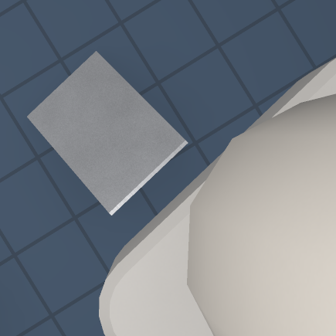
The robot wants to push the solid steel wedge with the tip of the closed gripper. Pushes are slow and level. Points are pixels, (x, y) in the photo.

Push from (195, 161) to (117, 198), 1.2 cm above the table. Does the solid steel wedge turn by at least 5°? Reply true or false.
true
